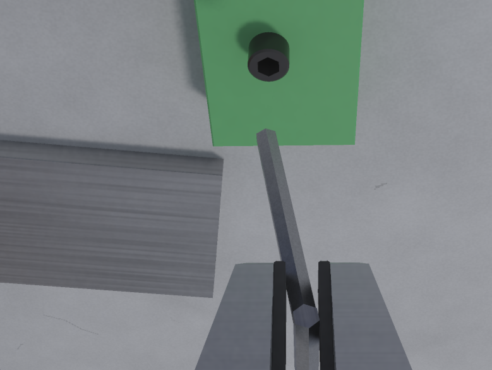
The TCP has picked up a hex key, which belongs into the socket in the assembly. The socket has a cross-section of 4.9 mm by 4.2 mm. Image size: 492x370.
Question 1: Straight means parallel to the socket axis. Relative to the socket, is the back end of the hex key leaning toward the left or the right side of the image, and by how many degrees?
Toward the right side, 10 degrees
